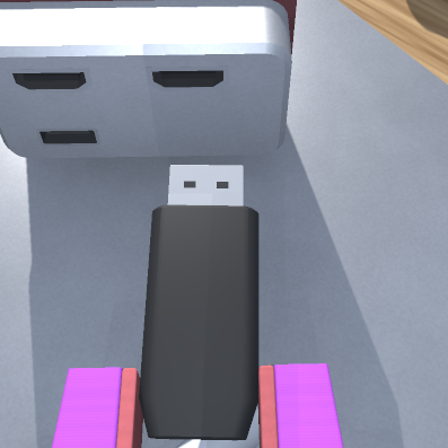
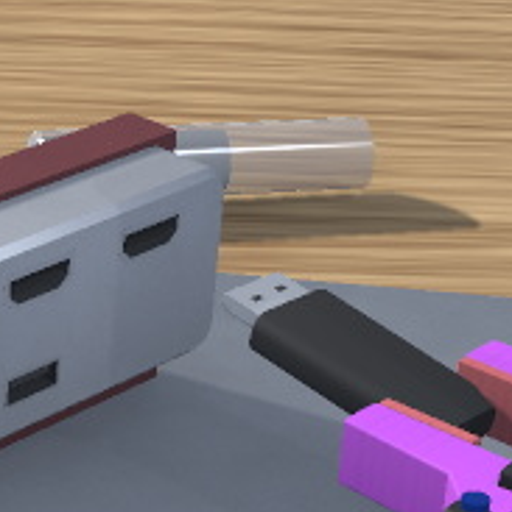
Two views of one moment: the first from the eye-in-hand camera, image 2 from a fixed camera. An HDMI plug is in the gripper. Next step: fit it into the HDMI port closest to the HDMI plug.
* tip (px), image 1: (207, 169)
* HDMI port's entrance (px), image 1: (188, 79)
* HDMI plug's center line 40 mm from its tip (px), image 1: (199, 382)
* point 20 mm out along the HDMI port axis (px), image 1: (186, 157)
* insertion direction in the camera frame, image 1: [-0.02, -0.82, 0.57]
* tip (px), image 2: (248, 292)
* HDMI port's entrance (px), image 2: (150, 237)
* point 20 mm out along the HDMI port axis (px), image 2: (239, 274)
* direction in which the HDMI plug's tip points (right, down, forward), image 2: [-0.76, -0.44, 0.47]
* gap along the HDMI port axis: 19.3 mm
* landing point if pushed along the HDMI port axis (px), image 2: (162, 256)
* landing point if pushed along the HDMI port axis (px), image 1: (207, 94)
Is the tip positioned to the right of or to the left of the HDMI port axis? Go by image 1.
right
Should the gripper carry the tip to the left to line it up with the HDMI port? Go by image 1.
yes
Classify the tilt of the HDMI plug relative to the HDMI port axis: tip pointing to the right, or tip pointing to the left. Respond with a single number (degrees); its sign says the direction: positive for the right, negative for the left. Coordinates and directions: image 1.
+1
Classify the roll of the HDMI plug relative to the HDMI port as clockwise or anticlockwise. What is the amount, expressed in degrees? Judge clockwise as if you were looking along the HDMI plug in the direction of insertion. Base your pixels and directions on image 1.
0 deg
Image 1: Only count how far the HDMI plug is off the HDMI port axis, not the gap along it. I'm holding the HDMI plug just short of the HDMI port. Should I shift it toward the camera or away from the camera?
I should shift it toward the camera.
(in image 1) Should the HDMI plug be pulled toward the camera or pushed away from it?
pulled
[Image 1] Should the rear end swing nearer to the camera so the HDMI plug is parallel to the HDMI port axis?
yes
